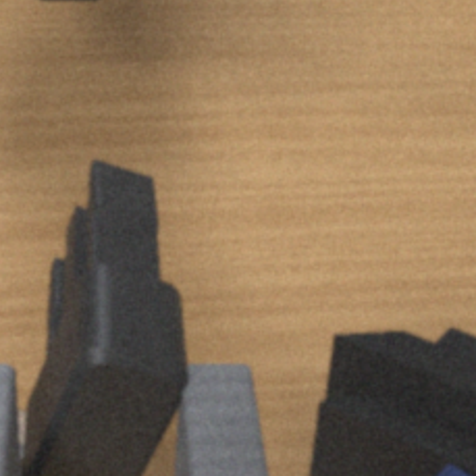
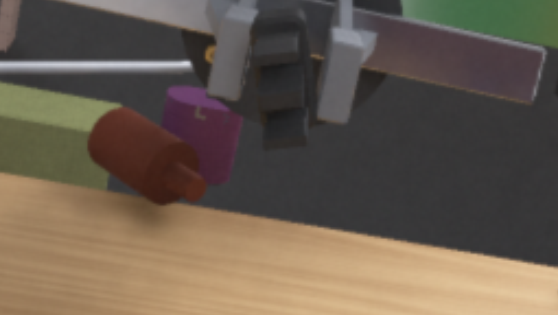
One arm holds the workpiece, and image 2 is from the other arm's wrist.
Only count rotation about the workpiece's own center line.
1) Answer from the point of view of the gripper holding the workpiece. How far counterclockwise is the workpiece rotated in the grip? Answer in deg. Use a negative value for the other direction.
-19.3
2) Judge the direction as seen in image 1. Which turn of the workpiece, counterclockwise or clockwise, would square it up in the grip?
Counterclockwise
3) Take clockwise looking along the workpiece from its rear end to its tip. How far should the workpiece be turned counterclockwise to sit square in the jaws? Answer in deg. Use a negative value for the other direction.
19.3
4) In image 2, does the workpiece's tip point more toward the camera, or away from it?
Toward
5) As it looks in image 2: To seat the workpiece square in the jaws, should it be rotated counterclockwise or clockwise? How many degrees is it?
19.3° clockwise
